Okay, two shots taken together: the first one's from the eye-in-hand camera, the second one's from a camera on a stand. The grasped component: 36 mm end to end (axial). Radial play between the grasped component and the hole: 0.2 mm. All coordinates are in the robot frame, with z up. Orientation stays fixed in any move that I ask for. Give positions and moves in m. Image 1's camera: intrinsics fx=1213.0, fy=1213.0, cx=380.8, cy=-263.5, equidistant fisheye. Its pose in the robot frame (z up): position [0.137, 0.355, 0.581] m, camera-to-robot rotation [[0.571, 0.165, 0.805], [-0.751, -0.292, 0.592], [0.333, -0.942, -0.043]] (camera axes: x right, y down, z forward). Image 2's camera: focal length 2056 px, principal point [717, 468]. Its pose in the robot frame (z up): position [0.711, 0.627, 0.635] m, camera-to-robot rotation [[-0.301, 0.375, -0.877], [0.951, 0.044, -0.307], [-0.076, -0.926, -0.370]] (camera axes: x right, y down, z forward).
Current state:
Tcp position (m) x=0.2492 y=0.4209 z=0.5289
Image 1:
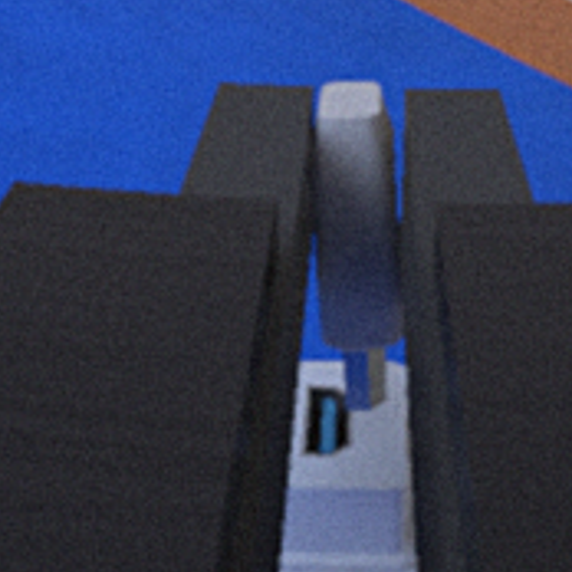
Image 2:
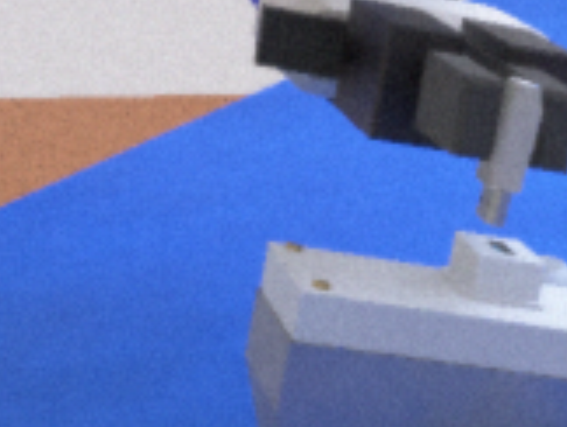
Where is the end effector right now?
x=0.2492 y=0.4209 z=0.5289
